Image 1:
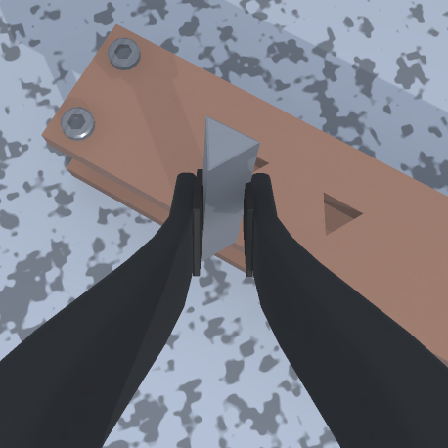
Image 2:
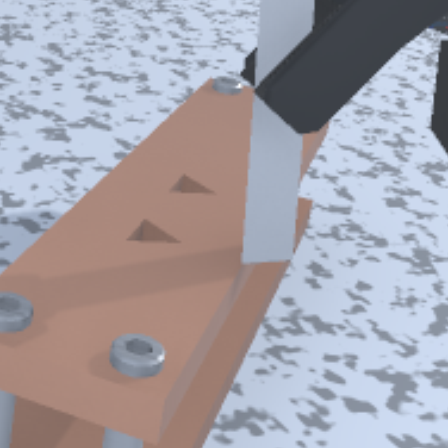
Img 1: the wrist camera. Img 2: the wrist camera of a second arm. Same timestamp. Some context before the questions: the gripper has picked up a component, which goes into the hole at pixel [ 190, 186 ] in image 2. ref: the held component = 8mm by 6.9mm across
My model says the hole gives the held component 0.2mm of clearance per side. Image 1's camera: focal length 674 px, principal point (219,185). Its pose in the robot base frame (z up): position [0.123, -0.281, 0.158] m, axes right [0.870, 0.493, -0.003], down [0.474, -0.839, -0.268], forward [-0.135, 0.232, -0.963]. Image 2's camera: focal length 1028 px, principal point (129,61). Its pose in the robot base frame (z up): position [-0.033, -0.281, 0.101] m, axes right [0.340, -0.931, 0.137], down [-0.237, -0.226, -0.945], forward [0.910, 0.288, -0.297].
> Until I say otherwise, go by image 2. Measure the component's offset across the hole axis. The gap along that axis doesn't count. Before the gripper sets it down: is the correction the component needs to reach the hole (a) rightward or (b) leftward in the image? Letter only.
b
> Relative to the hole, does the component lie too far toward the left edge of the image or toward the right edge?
It lies too far toward the right edge.
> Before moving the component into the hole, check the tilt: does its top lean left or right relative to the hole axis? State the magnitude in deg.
6° left
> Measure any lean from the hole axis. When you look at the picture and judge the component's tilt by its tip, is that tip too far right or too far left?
The tip is too far right.
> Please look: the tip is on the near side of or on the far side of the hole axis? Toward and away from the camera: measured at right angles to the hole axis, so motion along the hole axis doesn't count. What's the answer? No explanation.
near side
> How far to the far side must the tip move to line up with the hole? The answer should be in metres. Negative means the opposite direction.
0.021
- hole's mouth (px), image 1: (337,213)
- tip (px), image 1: (212,242)
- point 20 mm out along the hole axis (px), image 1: (357,186)
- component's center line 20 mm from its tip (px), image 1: (216,208)
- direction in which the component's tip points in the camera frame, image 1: [-0.04, 0.36, 0.93]
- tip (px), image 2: (262,256)
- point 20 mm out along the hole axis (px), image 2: (208,77)
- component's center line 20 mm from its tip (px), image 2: (271,131)
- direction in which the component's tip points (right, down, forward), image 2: [-0.04, 0.96, 0.27]
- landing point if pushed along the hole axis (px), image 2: (261,258)
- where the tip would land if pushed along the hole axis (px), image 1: (212,242)
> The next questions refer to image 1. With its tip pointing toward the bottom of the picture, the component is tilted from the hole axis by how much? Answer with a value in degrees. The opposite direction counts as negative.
5
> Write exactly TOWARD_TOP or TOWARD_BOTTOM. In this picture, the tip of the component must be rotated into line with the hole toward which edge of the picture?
TOWARD_TOP
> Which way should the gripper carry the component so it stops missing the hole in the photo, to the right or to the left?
It should carry it to the right.
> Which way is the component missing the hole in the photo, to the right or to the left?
It's missing it to the left.
